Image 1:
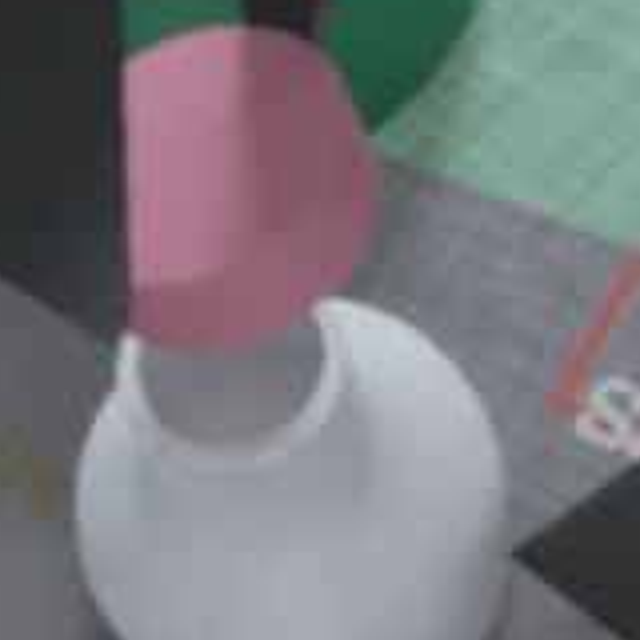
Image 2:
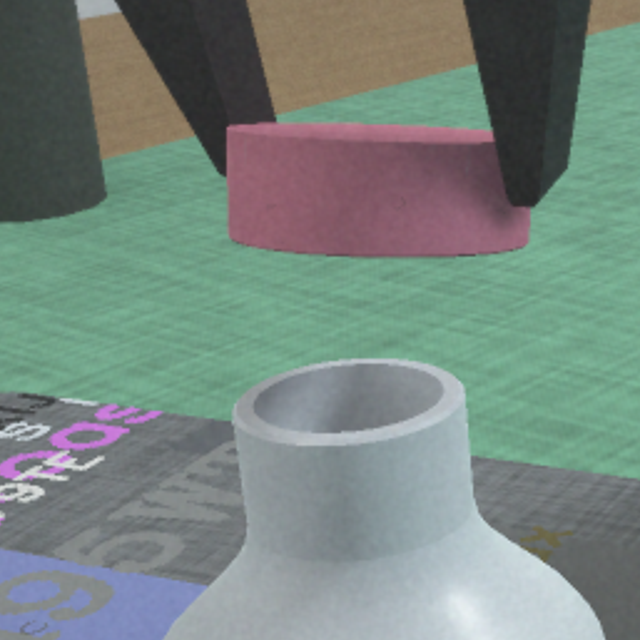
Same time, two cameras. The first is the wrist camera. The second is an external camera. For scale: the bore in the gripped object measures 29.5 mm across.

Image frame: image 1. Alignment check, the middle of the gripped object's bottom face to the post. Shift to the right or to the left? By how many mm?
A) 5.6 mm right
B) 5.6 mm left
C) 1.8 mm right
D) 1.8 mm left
B

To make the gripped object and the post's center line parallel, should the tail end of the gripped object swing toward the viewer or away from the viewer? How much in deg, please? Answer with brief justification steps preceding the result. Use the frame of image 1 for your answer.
Lower end at (230, 220)
10 mm back along its center line: (196, 162)
If it were straight, that would be at (211, 166)
The difference has a component of 10.9 px away from the viewer
At about 7.76 px/mm, that's 10.9 / 7.76 = 1.4 mm
Its tail end leans asin(1.4 / 10) = 8° that way, so its lower end points toward the viewer
So: Toward, 8°

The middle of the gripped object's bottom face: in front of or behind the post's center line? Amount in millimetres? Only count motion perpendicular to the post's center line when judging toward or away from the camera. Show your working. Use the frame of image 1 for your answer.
Image 1: lower end at (230, 220), post at (229, 357)
Image 2: lower end at (381, 239), post at (349, 396)
Let g be the gap along the axis, d the offset away from image 1's camera, and s the offset to the right in image 1
s ≈ 5.6 mm
In image 1 it looks 13.6 mm out along the axis: 0.5 g + 0.86 d - 0.03 s = 13.6
In image 2 it looks 17.5 mm out along the axis: 0.93 g + 0.1 d - 0.34 s = 17.5
Solving: g = 20.4 mm, d = 4.1 mm
So: Behind, 4.1 mm

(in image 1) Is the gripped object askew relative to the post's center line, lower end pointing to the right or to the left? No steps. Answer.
Right
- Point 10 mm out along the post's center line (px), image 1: (212, 315)
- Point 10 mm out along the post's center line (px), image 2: (341, 318)
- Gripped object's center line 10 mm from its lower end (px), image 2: (381, 151)
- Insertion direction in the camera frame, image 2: [0.01, 0.92, 0.39]
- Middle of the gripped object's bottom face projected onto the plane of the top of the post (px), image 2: (397, 404)
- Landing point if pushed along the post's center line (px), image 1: (263, 313)
